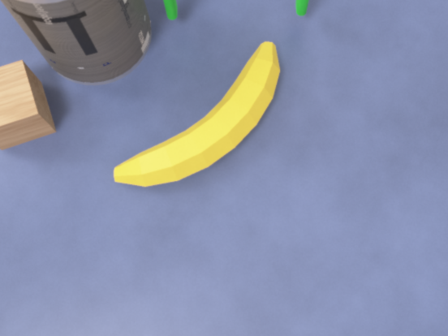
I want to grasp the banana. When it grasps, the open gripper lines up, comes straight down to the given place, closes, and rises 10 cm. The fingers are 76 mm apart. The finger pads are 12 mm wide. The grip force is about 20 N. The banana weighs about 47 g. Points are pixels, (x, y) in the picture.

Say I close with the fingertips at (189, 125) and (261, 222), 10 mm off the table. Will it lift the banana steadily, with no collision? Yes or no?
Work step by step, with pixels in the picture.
Way in: clear.
The fingers overlap it by 14 mm from their tips.
Width at the pads: 28 mm
Once gripped, the pads press on it about 10° from head-on.
Weight: about 47 g
Center of mass: (213, 125), 16 mm horizontally from the middle of where it's gripped
The pads can hold that.
Answer: Yes
